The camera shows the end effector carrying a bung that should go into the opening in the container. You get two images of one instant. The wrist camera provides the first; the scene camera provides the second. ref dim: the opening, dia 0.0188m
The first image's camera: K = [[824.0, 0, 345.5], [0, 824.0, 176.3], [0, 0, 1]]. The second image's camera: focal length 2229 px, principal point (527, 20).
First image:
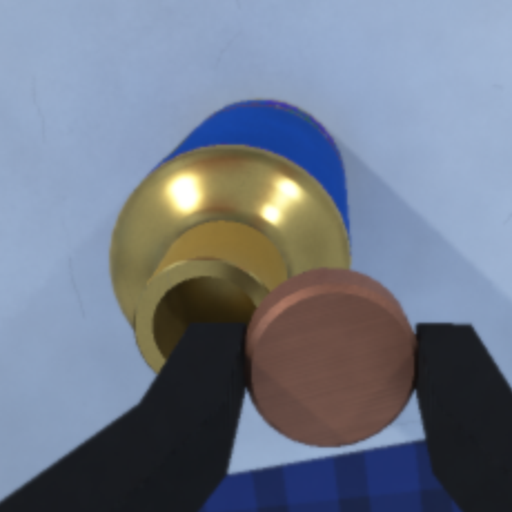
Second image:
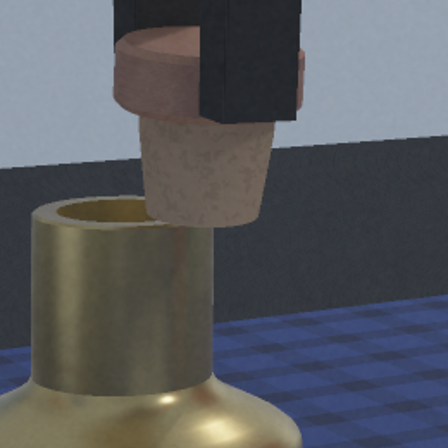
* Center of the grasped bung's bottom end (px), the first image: (321, 309)
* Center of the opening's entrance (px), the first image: (206, 328)
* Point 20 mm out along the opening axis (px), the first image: (186, 381)
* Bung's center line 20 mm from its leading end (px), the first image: (331, 359)
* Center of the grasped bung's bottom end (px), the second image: (202, 213)
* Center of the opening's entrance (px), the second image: (123, 210)
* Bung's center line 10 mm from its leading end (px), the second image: (206, 140)
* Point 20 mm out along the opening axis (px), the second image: (124, 69)
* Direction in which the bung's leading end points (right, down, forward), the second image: [-0.07, 0.98, 0.16]
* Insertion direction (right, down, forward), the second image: [-0.02, 1.00, 0.09]
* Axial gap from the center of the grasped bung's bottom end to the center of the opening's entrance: 3 mm
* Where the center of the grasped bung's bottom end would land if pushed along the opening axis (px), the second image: (202, 232)
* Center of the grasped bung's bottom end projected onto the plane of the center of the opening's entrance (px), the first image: (321, 304)
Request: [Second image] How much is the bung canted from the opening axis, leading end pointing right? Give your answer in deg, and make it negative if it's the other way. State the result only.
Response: -2
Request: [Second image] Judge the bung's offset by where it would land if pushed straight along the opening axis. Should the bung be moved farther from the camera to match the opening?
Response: Yes
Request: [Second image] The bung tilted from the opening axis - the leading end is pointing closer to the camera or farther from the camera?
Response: Farther
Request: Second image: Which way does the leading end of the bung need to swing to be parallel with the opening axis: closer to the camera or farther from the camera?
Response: Closer
